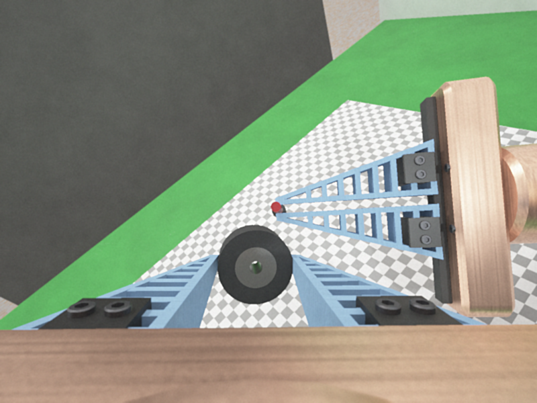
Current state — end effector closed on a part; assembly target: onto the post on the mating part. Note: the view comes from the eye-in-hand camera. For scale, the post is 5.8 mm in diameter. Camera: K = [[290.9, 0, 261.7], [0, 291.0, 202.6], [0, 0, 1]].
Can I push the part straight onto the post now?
Not yet. Tilt the part's rear end 11° to the left and 9° toward the top of the picture, pivoting on its leading end. Shift the part 12 mm to the right and 28 mm toward the top of the picture. Then guide it straight on.
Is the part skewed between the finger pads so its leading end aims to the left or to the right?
left
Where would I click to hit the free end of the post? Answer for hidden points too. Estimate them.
[275, 206]
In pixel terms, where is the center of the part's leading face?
[253, 257]
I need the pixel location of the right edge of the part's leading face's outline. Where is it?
[286, 256]
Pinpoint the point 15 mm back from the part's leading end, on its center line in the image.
[255, 266]
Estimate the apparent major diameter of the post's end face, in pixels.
10 px
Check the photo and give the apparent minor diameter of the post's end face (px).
10 px
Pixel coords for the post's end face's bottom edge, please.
[275, 211]
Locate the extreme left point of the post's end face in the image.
[270, 206]
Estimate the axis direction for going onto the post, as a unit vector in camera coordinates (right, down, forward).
[0.09, 0.06, 0.99]
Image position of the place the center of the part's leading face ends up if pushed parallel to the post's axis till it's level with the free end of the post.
[254, 256]
